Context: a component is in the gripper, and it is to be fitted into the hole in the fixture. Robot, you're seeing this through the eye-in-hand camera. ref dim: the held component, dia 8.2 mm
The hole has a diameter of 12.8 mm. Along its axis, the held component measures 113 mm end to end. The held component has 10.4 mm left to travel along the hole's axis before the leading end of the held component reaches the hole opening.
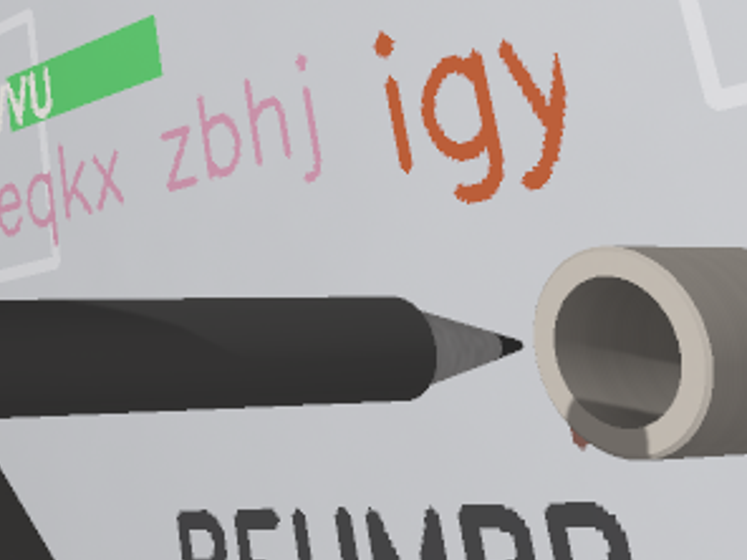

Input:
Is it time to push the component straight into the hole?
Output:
Yes. It's lined up and straight, so push it straight in.
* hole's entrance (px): (615, 351)
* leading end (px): (519, 345)
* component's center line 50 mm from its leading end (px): (25, 357)
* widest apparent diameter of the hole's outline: 157 px
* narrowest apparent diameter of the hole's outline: 121 px
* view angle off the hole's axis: 39°
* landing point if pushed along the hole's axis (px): (604, 343)
